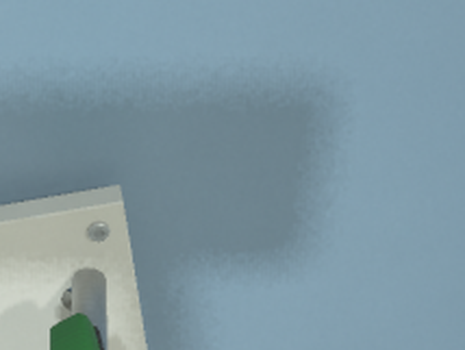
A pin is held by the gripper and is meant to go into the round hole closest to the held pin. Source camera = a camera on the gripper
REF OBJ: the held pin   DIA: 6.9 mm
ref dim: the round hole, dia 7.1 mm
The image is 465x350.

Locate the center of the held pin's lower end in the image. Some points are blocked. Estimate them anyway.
[89, 279]

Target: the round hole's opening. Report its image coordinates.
[78, 299]

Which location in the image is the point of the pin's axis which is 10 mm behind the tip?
[88, 312]

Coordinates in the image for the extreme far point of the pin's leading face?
[90, 289]

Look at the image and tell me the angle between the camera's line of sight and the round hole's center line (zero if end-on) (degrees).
40.1 degrees

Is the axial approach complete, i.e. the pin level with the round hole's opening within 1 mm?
Yes

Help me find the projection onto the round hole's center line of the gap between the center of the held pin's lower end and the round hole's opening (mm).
0.4 mm

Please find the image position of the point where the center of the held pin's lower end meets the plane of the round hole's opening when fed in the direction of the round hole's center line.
[88, 277]

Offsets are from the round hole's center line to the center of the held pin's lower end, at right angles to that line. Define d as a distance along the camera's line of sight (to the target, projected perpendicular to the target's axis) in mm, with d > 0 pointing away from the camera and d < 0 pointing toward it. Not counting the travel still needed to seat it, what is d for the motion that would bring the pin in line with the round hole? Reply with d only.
5.4

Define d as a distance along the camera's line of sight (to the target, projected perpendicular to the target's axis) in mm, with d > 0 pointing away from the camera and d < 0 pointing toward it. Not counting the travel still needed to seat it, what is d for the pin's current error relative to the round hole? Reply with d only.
-5.4

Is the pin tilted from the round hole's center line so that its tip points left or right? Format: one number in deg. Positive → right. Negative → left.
+4.5

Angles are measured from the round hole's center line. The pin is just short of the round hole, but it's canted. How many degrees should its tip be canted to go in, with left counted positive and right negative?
+4.5°

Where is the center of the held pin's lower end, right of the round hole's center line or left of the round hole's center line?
Right

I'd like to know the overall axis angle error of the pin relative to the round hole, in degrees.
4.6 degrees
